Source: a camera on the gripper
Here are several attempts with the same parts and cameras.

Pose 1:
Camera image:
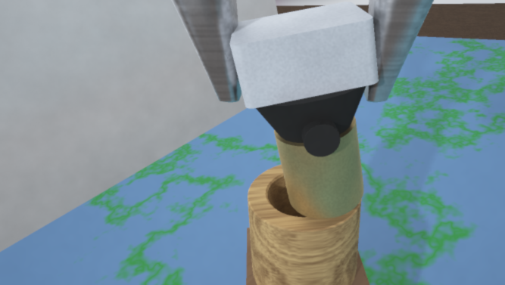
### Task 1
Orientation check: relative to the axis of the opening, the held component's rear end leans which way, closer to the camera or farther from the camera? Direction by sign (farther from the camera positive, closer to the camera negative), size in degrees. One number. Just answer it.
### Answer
-2

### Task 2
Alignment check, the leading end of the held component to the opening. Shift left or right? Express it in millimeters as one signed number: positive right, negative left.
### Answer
-7.7

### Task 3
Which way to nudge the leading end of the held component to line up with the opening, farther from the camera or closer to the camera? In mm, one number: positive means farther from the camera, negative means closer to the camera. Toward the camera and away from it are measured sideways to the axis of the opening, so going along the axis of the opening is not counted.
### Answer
+4.2
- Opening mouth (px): (304, 191)

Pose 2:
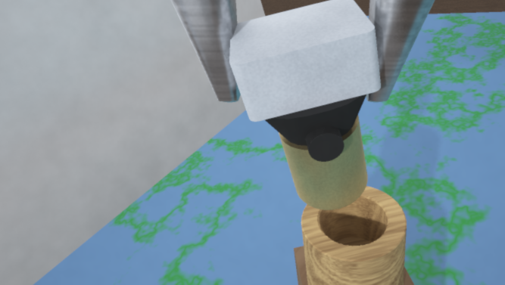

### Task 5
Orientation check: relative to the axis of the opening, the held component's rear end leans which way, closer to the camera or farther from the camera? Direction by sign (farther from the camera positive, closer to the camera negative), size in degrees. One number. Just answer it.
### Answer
-8

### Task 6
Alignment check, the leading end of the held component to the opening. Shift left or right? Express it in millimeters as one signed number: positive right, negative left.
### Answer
+7.3

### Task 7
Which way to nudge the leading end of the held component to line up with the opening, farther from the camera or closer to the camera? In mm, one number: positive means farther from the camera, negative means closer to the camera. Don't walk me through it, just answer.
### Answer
+3.7
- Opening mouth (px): (352, 217)

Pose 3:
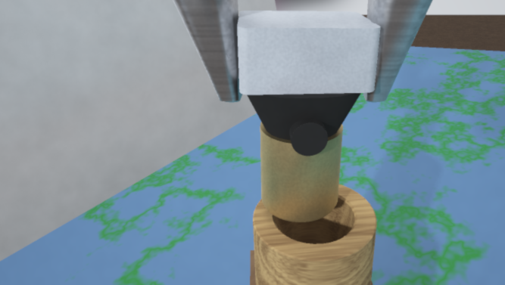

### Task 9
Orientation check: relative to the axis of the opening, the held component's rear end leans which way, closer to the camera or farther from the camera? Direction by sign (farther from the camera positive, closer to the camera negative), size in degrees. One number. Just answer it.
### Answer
0

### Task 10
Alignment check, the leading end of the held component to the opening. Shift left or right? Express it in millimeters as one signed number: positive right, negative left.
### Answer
+5.1

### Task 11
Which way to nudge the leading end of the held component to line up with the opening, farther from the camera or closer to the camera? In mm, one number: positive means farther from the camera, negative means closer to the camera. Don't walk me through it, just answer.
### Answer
-5.1
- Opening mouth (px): (314, 213)

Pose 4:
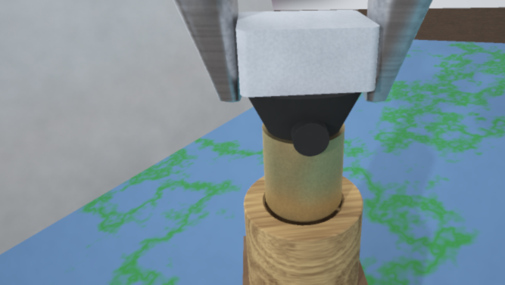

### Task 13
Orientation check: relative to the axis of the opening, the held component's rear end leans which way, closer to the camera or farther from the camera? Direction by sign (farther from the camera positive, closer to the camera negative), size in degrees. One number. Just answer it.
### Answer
0

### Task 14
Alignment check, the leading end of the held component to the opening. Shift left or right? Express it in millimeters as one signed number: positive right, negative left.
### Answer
0.0

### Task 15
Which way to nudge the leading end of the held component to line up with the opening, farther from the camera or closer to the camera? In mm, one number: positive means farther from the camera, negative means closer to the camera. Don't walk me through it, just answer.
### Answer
+0.1
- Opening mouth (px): (303, 197)

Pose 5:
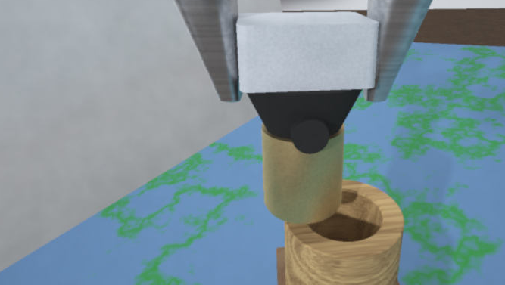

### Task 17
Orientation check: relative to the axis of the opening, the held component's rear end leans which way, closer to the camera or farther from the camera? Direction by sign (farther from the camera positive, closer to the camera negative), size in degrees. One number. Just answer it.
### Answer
+3

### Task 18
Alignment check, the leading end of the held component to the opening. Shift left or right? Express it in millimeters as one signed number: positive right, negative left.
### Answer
+13.8

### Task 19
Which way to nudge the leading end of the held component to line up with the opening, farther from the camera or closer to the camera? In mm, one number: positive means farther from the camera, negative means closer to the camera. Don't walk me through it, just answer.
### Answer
+1.1
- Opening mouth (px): (343, 212)

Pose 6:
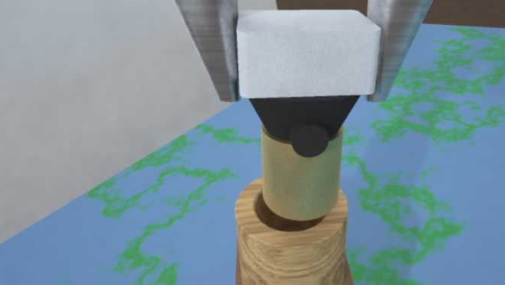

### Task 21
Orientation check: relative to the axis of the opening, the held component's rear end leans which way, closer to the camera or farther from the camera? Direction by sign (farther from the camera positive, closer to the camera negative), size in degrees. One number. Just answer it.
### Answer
+2

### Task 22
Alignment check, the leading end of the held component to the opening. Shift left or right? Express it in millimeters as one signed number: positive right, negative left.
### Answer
-3.2

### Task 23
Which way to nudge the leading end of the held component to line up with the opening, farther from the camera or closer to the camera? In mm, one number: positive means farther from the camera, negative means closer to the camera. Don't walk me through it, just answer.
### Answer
+3.8
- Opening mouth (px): (291, 203)

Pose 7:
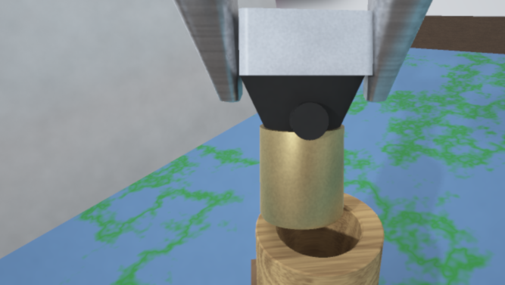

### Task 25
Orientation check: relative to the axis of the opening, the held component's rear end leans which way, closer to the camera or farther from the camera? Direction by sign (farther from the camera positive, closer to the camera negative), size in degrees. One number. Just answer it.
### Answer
+17

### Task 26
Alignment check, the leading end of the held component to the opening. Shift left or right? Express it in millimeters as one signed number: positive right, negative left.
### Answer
+5.8

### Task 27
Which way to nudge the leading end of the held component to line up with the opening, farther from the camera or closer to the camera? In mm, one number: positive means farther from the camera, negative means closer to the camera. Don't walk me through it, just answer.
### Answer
+0.5
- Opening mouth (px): (319, 224)
